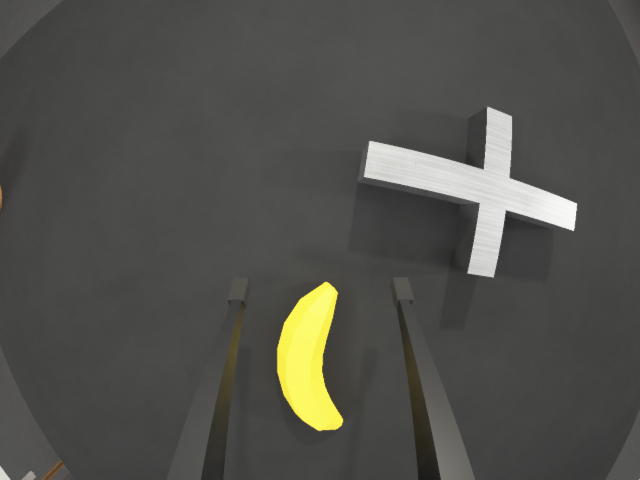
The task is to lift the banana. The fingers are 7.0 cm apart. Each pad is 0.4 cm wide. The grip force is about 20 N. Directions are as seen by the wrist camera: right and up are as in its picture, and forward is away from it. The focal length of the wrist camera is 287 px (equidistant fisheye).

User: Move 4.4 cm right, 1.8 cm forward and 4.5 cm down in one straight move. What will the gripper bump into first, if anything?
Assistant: The banana

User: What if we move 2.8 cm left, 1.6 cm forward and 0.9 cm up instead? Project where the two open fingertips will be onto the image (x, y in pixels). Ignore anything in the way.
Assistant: (210, 261) and (334, 262)

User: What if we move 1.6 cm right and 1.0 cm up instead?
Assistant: (280, 261) and (420, 260)
